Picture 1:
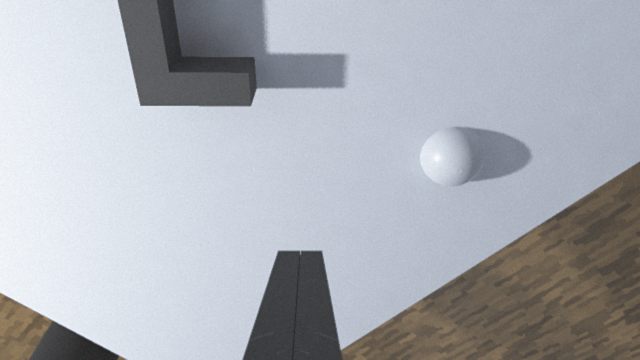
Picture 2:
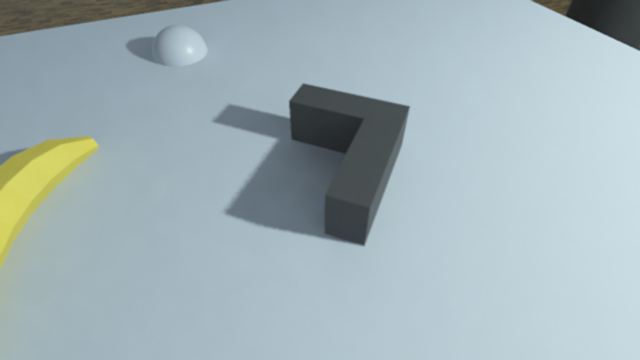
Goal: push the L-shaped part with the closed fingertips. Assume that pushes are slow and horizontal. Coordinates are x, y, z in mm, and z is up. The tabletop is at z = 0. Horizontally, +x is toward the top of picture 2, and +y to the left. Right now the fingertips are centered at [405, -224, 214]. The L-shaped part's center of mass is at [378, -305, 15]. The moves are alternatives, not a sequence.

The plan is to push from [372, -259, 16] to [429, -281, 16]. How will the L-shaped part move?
It slides, and turns clockwise by about 35° (seen from above).

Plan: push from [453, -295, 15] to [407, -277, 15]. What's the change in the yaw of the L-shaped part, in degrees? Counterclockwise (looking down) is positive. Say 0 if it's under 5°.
17

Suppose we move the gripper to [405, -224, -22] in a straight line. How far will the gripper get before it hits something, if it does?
About 215 mm

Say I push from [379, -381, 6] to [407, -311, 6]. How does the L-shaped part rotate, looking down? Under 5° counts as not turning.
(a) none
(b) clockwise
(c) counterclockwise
c

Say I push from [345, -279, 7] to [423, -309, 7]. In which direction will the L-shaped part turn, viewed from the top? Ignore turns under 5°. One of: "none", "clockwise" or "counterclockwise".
clockwise

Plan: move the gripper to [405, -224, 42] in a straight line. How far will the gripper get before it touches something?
All the way

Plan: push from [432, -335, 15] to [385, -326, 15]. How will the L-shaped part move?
It slides, and turns clockwise by about 10° (seen from above).

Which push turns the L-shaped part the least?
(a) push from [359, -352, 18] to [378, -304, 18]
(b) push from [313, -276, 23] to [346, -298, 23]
(a)

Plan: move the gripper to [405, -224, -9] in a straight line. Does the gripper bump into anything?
Yes

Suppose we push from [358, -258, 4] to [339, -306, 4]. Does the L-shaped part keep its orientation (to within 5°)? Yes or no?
No

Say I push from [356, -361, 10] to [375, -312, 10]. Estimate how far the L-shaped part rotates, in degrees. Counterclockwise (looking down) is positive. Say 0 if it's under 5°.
0

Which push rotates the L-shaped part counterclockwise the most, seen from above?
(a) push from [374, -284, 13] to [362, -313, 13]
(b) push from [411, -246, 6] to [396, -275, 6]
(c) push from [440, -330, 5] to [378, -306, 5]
(a)

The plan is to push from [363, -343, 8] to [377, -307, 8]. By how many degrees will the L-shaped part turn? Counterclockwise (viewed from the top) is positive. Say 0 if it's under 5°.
0

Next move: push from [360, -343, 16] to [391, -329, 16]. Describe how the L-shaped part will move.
It slides, and turns counterclockwise by about 15° (seen from above).
